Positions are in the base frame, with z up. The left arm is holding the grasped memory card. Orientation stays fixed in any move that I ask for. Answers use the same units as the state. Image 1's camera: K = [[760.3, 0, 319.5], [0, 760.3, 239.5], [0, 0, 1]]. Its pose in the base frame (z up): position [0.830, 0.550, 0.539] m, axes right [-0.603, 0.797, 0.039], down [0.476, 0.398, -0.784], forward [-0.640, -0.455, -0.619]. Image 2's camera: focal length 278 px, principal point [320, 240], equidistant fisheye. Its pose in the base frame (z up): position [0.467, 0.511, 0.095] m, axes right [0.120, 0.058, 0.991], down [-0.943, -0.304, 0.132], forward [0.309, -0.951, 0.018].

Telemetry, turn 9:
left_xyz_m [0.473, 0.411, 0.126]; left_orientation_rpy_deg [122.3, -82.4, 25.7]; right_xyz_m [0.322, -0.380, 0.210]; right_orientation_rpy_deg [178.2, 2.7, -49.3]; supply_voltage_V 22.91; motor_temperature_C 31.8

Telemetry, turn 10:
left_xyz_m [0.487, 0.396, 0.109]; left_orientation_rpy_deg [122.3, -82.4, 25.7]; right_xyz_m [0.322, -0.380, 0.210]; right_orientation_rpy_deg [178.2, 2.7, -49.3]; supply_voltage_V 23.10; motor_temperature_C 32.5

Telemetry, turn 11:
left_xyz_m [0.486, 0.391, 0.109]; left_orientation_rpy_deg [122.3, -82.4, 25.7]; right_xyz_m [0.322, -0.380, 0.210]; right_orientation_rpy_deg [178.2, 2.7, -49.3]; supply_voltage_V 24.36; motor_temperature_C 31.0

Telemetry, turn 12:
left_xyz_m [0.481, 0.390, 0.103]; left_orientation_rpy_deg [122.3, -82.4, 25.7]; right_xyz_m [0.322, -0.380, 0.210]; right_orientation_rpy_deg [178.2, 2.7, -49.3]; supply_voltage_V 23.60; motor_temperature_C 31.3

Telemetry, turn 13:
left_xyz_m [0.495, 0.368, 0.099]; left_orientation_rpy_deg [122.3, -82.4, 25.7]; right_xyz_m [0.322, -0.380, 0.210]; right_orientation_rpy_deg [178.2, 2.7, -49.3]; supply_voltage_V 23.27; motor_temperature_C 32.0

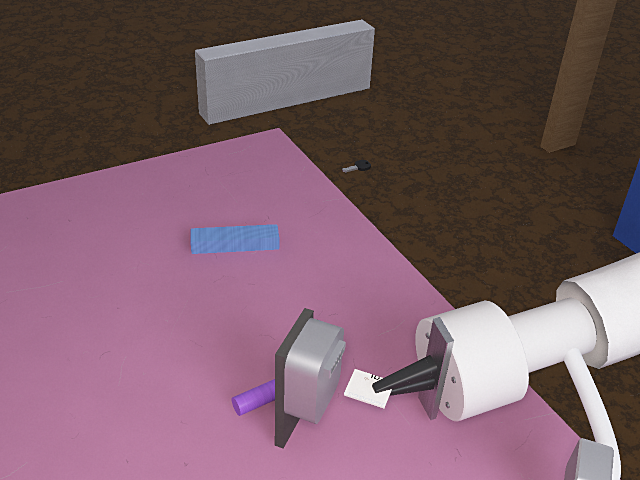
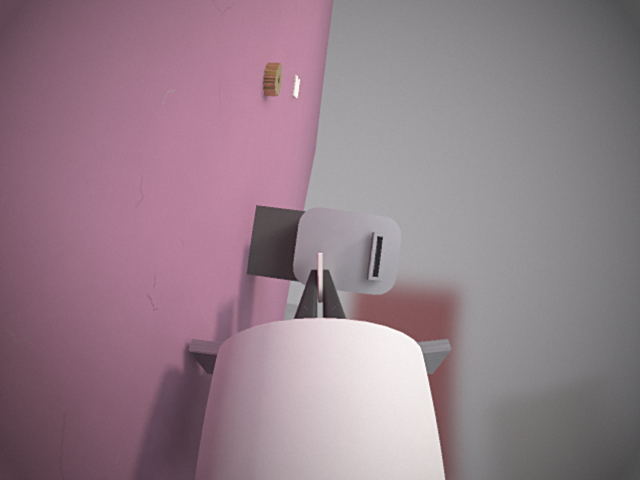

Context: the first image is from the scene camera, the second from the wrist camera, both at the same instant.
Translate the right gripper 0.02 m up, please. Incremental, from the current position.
[0.000, 0.000, 0.020]

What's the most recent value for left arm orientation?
[122.3, -82.4, 25.7]
